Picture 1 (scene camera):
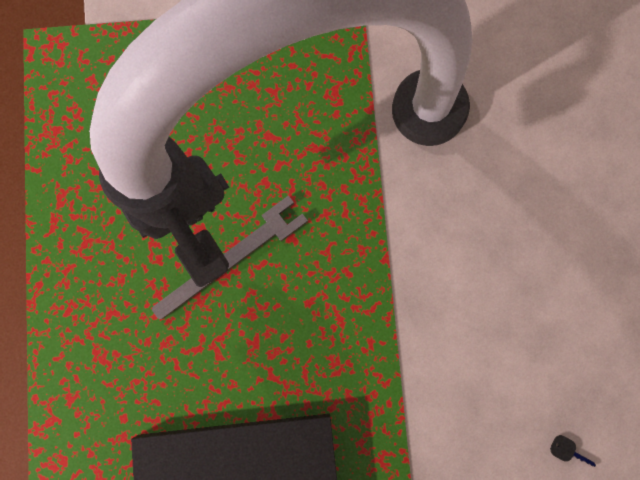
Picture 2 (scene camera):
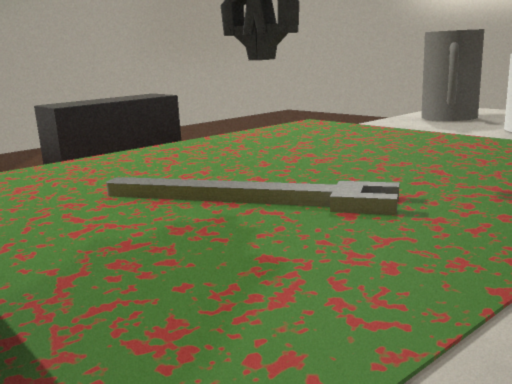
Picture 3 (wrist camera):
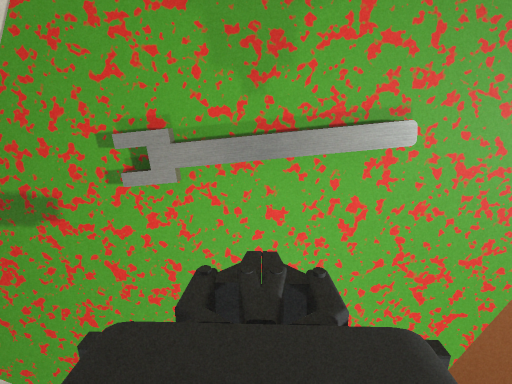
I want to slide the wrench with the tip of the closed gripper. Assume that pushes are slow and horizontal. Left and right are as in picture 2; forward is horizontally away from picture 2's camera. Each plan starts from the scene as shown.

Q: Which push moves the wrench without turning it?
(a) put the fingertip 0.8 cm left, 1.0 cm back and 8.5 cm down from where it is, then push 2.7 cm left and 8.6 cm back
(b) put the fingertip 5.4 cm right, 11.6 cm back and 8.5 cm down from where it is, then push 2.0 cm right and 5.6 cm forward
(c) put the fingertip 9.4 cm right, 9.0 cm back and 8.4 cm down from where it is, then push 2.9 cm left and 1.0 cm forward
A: (c)

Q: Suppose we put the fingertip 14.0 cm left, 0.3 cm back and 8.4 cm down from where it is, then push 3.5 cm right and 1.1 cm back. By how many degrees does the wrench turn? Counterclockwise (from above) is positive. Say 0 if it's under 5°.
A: 0

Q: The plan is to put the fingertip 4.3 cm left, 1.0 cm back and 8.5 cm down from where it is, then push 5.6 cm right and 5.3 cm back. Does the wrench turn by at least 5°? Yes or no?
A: No

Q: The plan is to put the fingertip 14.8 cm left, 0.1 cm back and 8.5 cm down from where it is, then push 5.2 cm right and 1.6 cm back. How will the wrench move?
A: It slides along with almost no turn.

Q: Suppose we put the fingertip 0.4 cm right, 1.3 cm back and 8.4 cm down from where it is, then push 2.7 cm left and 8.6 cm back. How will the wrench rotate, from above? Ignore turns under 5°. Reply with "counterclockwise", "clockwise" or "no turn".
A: clockwise

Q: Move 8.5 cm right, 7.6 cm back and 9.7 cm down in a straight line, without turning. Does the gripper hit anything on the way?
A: Yes.

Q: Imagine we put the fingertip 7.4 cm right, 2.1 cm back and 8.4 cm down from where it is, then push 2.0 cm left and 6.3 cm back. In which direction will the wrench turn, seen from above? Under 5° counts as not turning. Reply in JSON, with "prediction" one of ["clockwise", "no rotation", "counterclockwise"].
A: {"prediction": "clockwise"}

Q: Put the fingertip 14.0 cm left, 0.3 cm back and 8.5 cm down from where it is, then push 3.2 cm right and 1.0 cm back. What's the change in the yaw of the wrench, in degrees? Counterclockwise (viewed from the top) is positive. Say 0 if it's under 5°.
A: 0

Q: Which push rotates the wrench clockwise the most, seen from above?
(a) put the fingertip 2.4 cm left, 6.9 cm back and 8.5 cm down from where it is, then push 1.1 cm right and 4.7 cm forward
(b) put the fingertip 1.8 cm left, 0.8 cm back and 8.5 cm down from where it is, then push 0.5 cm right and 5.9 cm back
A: (a)
